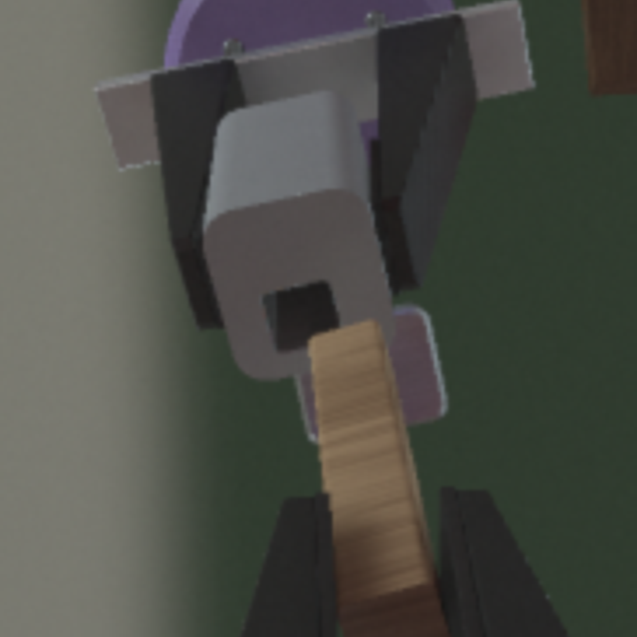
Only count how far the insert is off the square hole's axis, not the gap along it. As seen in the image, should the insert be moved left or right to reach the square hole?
Left

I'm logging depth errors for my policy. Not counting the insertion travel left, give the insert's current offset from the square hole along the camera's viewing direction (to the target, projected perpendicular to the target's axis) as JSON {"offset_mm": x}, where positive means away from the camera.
{"offset_mm": -1.3}

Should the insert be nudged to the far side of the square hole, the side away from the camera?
Yes

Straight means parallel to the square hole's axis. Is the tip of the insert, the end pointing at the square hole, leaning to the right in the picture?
No

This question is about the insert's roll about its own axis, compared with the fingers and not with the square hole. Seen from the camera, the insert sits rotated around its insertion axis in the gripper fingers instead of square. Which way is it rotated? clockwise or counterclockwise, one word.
counterclockwise

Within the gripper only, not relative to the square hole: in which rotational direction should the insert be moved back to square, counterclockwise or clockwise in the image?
Clockwise

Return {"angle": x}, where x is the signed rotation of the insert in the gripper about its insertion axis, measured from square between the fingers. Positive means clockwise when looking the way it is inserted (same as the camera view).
{"angle": -15}
